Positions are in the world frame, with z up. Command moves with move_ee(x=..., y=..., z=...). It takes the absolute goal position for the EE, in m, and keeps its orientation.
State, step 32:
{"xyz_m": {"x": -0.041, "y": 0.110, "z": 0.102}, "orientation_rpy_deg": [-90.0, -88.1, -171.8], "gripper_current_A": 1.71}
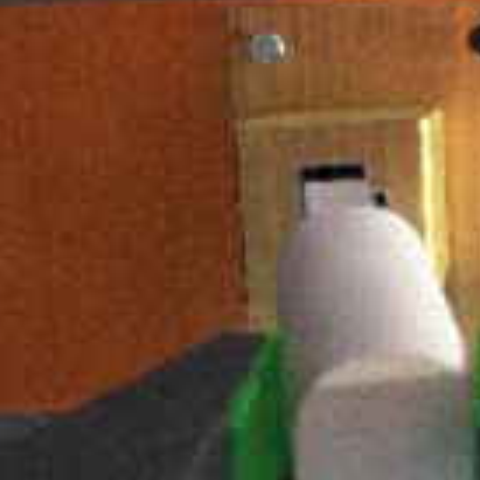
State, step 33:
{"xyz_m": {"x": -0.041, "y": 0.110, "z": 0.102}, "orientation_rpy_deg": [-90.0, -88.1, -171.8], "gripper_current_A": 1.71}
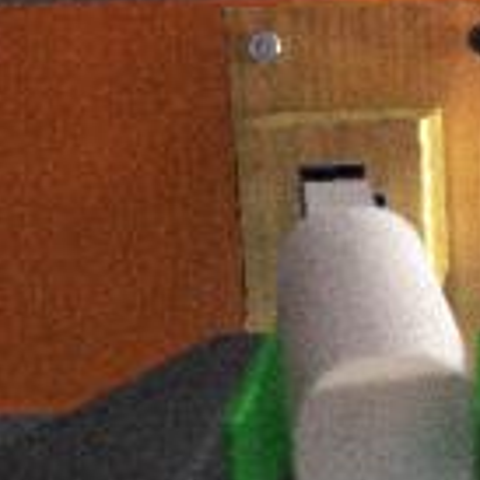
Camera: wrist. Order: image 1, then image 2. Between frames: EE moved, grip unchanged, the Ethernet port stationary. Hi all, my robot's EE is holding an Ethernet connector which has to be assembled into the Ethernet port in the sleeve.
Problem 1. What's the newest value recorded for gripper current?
1.71 A
